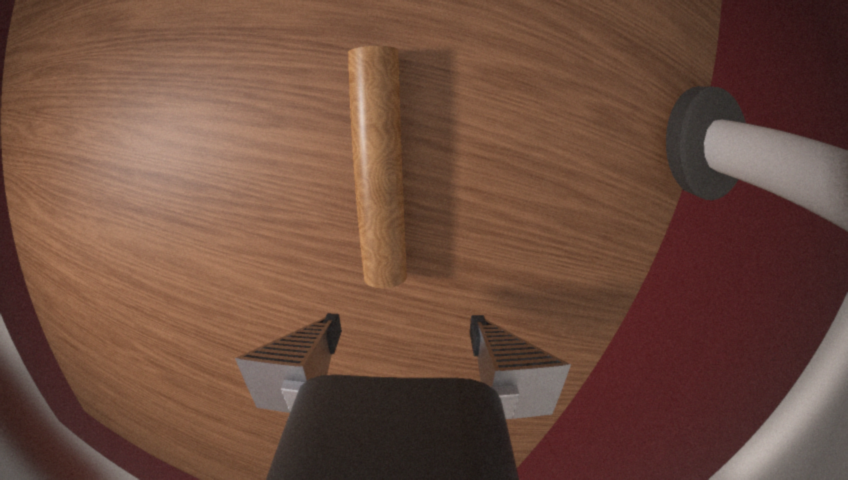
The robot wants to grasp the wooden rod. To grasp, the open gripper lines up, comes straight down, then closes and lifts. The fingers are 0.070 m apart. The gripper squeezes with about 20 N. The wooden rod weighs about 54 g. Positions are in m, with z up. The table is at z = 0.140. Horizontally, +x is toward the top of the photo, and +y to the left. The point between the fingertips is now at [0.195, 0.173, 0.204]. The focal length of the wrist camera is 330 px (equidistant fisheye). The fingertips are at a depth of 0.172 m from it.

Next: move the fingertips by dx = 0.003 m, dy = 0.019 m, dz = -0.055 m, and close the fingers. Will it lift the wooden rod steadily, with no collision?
Yes.

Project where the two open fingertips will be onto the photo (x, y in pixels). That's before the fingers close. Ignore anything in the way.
[331, 270] and [432, 272]

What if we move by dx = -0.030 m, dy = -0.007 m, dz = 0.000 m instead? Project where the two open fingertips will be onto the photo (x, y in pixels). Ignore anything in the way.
[359, 363] and [477, 364]

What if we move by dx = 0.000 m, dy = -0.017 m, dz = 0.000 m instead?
[371, 323] and [501, 323]

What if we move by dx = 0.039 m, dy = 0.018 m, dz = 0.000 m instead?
[297, 257] and [437, 258]

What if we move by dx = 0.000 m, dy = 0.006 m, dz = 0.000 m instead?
[331, 322] and [459, 324]

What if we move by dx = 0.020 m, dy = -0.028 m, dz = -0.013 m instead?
[392, 279] and [519, 279]

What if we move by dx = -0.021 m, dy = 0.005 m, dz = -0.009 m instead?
[341, 341] and [458, 343]

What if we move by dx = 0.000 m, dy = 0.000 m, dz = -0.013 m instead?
[345, 310] and [467, 311]

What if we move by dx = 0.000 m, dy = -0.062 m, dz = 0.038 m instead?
[461, 374] and [601, 362]
